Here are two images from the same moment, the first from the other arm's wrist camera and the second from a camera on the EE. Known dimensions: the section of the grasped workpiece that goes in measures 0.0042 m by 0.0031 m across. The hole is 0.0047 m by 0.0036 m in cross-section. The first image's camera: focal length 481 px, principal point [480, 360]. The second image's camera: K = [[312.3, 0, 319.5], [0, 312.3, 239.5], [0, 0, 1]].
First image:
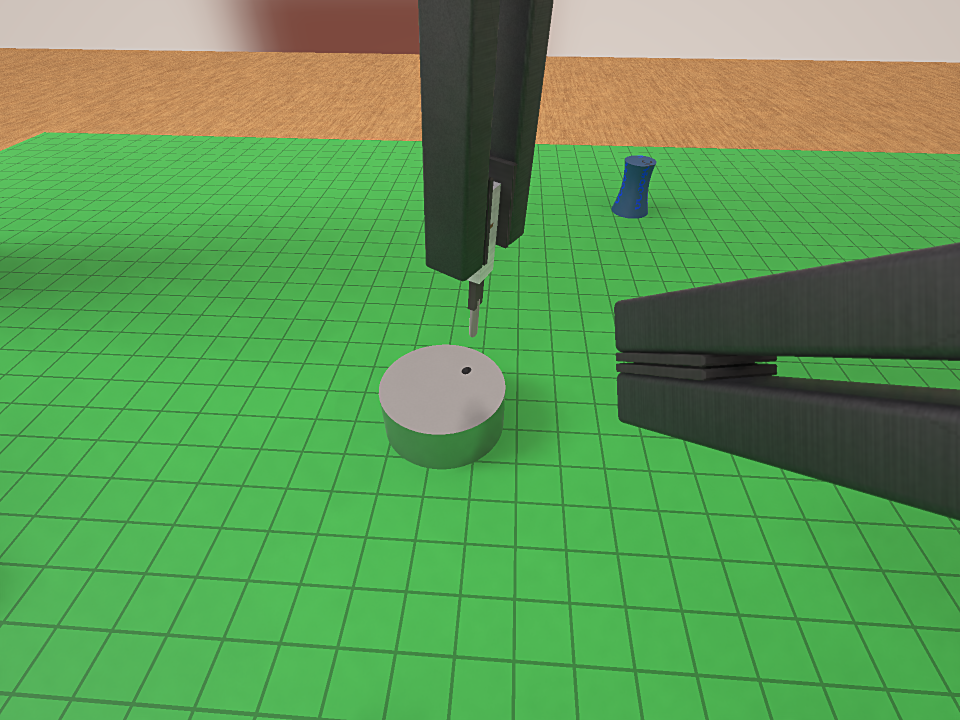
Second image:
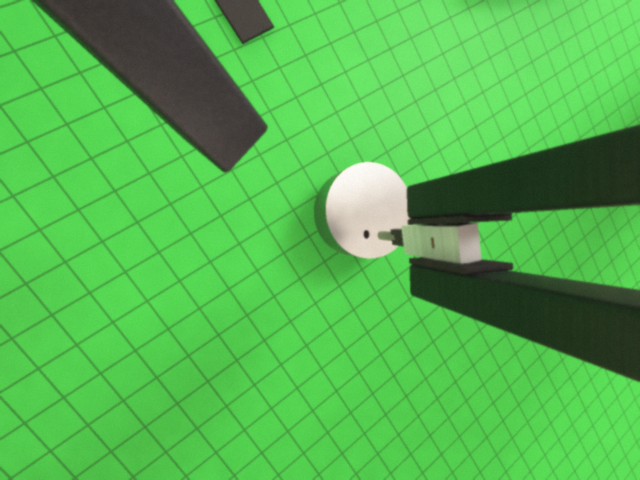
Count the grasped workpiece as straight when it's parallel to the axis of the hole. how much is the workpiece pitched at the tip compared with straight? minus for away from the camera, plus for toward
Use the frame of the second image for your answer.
-3°

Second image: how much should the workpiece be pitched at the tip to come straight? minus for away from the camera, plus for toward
+3°

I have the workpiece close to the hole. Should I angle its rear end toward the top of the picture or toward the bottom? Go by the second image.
Top

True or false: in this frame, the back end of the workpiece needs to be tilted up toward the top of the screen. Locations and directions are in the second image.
True

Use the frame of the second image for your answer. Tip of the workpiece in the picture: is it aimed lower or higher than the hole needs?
higher

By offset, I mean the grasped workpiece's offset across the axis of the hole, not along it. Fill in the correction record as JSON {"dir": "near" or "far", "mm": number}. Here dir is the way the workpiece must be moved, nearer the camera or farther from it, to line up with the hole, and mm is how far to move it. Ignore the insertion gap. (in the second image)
{"dir": "far", "mm": 3.3}

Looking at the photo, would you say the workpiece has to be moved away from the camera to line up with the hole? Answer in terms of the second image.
Yes
